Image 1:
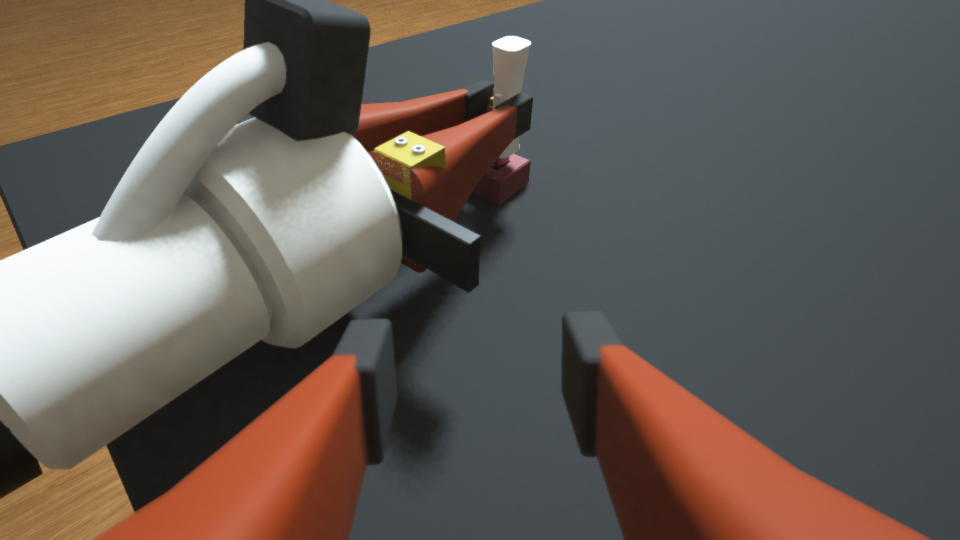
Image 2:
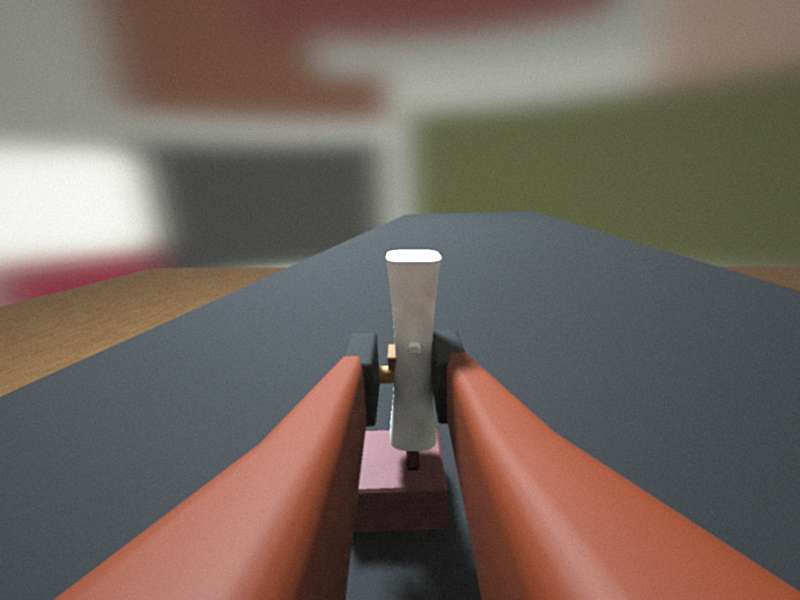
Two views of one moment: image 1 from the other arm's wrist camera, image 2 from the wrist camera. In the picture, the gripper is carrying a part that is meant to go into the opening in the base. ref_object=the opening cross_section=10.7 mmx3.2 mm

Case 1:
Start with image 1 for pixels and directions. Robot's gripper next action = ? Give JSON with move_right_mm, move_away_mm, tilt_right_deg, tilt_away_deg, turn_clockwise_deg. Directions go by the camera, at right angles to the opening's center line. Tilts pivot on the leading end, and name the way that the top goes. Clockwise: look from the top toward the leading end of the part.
{"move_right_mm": 0.2, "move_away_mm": 0.2, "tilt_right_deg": -2, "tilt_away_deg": 1, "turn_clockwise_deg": 0}
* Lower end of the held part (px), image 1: (501, 164)
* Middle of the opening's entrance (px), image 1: (501, 164)
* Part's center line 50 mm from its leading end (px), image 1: (509, 67)
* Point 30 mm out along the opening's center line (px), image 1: (504, 108)
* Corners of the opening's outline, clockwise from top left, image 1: (492, 167), (505, 159), (510, 161), (497, 169)
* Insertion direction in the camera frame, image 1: [-0.02, 0.75, 0.66]
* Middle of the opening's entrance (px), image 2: (412, 456)
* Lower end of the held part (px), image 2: (412, 456)
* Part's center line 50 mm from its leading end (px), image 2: (413, 295)
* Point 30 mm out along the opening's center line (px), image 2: (409, 365)
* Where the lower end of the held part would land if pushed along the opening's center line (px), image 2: (412, 456)
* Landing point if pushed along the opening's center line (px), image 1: (501, 164)

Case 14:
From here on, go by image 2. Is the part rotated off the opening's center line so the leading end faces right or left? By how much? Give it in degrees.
Left, 2°

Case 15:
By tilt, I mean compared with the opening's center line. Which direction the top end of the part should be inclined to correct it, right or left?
It should be inclined to the left.
